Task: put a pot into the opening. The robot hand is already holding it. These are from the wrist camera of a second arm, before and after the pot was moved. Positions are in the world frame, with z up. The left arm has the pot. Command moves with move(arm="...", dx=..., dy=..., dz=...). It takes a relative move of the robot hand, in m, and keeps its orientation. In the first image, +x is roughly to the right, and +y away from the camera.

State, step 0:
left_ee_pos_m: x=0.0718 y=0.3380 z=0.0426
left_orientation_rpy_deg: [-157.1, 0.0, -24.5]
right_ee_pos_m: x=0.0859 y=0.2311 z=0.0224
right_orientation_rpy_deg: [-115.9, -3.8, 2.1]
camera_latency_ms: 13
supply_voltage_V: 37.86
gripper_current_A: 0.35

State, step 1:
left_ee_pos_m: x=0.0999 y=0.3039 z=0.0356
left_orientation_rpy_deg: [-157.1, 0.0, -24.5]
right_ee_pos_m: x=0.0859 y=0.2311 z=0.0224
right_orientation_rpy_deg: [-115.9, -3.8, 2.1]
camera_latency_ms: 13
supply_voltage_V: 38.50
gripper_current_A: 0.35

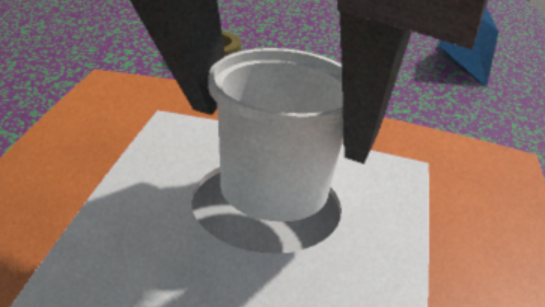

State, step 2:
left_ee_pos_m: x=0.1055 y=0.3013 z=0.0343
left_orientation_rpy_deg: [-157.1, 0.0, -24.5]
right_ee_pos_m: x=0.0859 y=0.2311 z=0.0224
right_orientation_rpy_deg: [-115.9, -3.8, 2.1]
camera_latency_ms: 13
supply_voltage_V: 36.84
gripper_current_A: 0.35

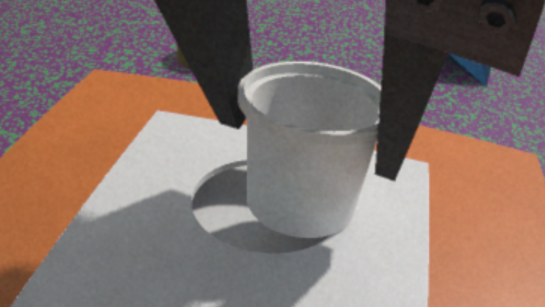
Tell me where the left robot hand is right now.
x=0.1055 y=0.3013 z=0.0343

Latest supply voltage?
36.84 V
